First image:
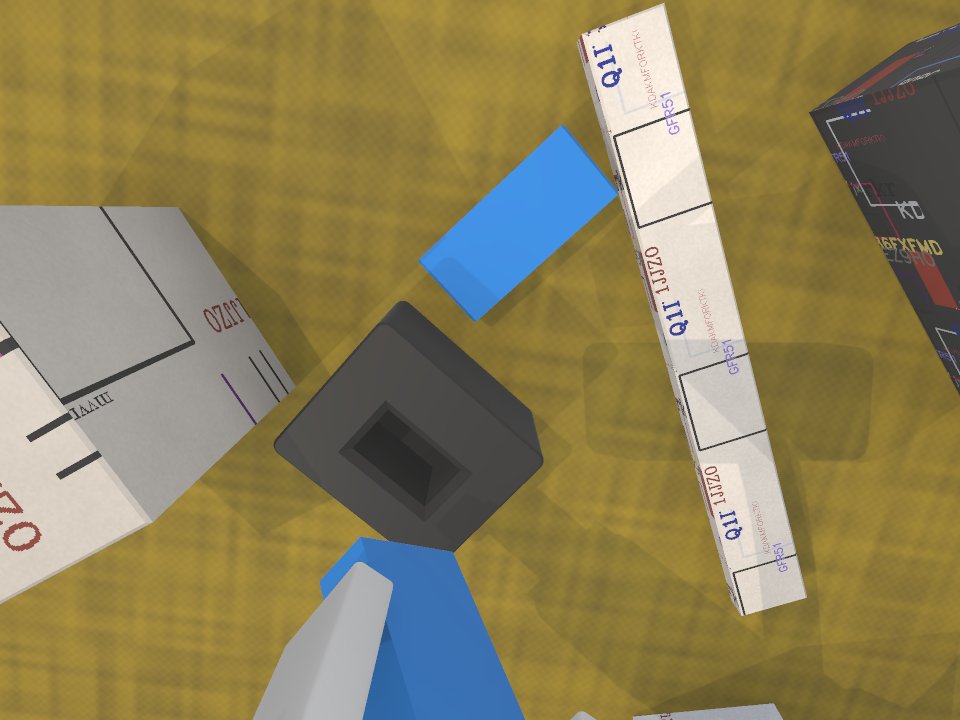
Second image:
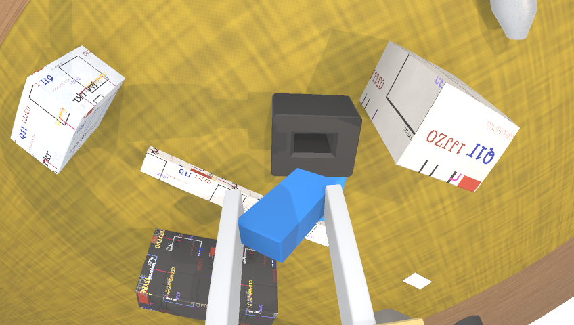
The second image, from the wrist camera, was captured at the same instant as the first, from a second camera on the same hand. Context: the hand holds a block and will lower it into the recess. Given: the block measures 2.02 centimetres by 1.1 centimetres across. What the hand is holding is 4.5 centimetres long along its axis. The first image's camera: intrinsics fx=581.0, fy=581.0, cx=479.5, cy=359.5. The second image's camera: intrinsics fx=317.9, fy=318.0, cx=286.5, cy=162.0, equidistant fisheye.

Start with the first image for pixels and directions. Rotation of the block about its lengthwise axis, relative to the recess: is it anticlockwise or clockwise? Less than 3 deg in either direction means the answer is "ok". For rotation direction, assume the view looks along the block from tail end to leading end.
Anticlockwise
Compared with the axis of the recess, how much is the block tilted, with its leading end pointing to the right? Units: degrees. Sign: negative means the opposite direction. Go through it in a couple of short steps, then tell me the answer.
Leading end at [388, 562]
20 mm back along its center line: [428, 681]
If it were straight, that would be at [365, 650]
The difference has a component of 71.8 px to the right
At about 7.25 px/mm, that's 71.8 / 7.25 = 9.9 mm
Its tail end leans asin(9.9 / 20) = 30° that way, so its leading end points to the left
Final answer: -30
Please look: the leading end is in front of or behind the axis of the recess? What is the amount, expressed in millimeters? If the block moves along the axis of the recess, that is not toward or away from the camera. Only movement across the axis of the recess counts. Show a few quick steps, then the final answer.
The first image: leading end at [388, 562], recess at [405, 462]
The second image: leading end at [317, 183], recess at [314, 145]
Let g be the gap along the axis, d the offset away from the first image's camera, and s the offset to the right in the first image
s ≈ 2.0 mm
In the first image it looks 16.3 mm out along the axis: 0.43 g + 0.9 d - 0.02 s = 16.3
In the second image it looks 17.4 mm out along the axis: 0.53 g - 0.83 d + 0.16 s = 17.4
Solving: g = 34.7 mm, d = 1.6 mm
Final answer: 1.6 mm behind
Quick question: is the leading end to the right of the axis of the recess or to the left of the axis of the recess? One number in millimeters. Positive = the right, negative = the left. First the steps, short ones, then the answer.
Leading end at [388, 562], recess at [405, 462]
Gap along the axis ≈ 34.7 mm
Pushed straight in, it lands at [412, 471]
Its miss has a component of 8.9 px to the right
Scale that way ≈ 4.48 px/mm
Offset = 8.9 / 4.48 = 2.0 mm
Final answer: 2.0
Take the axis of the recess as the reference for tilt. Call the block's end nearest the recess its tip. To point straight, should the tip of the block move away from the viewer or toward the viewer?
away
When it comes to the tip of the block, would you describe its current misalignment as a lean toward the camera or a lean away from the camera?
Toward
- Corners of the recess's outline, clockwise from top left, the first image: [386, 412], [460, 474], [424, 511], [350, 451]
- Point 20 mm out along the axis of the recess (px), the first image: [392, 507]
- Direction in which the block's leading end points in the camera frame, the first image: [-0.39, -0.61, 0.69]
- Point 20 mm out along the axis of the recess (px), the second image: [318, 166]
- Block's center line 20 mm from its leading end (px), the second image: [294, 206]
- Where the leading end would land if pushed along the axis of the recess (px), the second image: [309, 144]
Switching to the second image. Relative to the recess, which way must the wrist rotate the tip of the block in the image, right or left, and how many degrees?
Left, 33 degrees
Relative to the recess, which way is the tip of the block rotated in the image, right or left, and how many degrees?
Right, 33 degrees
